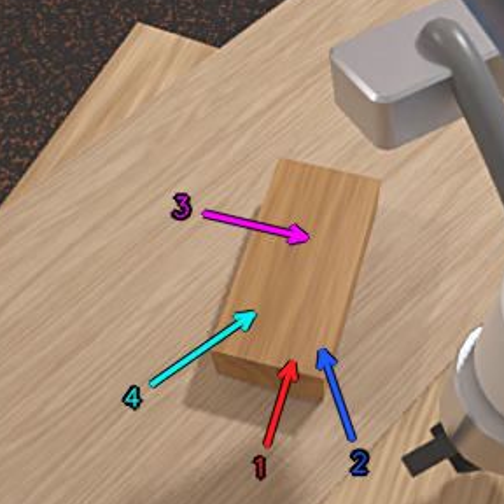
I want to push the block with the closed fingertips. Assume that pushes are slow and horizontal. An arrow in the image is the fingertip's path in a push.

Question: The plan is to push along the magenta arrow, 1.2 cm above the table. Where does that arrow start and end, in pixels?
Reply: From (205, 213) to (305, 237)

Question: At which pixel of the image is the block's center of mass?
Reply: (300, 274)

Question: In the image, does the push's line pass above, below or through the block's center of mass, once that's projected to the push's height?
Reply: Above it

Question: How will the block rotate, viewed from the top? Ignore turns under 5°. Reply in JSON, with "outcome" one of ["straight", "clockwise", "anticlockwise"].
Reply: {"outcome": "clockwise"}
